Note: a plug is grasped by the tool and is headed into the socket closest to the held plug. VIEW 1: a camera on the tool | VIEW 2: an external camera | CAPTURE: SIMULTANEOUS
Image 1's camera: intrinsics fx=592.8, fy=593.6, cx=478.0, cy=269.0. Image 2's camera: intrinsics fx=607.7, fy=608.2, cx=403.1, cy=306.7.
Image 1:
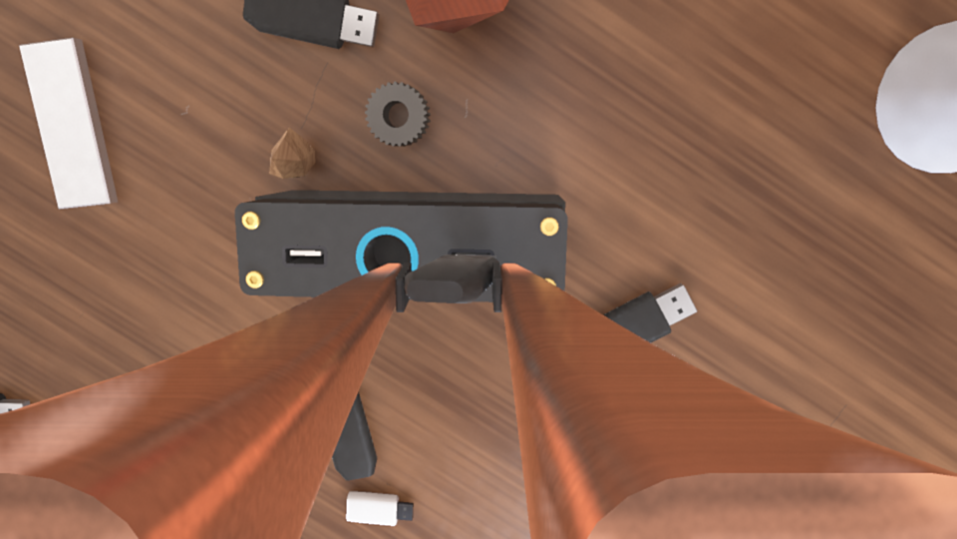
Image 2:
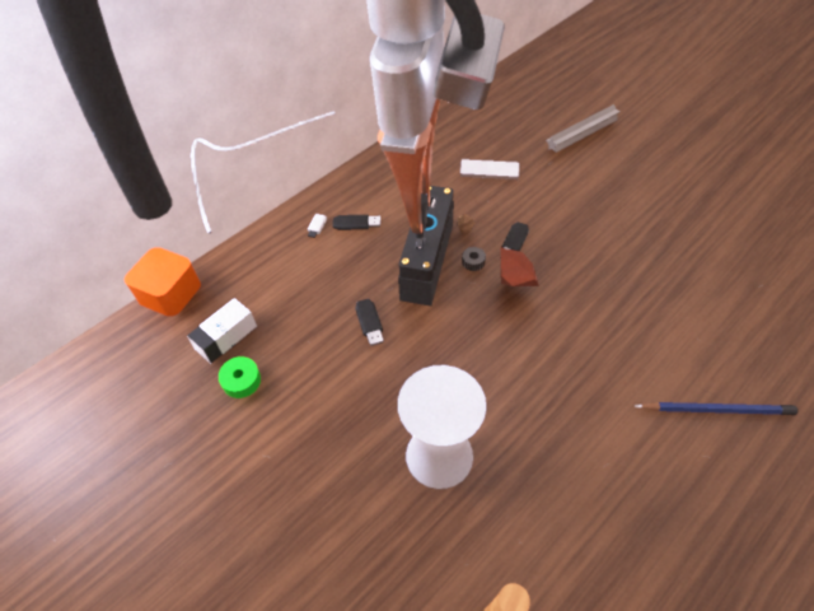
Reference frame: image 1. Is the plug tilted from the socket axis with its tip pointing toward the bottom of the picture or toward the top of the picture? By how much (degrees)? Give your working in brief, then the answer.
Tip at (476, 262)
30 mm back along its center line: (453, 278)
If it were straight, that would be at (468, 283)
The difference has a component of 5.2 px toward the top of the picture
At about 3.84 px/mm, that's 5.2 / 3.84 = 1.4 mm
Its back end leans asin(1.4 / 30) = 3° that way, so its tip points toward the bottom of the picture
Answer: 3 degrees down

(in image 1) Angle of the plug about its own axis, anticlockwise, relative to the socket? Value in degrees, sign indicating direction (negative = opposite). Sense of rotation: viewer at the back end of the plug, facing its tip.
1

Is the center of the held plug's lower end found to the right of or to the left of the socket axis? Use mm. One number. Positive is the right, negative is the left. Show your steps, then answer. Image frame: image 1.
Tip at (476, 262), socket at (470, 260)
Gap along the axis ≈ 3.1 mm
Pushed straight in, it lands at (477, 260)
Its miss has a component of 6.5 px to the right
Scale that way ≈ 3.23 px/mm
Offset = 6.5 / 3.23 = 2.0 mm
Answer: 2.0
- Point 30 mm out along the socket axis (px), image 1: (461, 281)
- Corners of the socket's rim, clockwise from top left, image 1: (450, 252), (490, 253), (490, 268), (450, 267)
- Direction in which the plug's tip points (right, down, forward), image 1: [0.19, -0.15, 0.97]
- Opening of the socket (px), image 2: (420, 243)
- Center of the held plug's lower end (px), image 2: (419, 242)
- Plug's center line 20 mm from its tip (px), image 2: (421, 225)
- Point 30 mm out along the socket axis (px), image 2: (419, 219)
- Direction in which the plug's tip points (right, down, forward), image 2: [-0.04, 0.67, 0.74]
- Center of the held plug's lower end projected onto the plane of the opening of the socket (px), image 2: (419, 245)
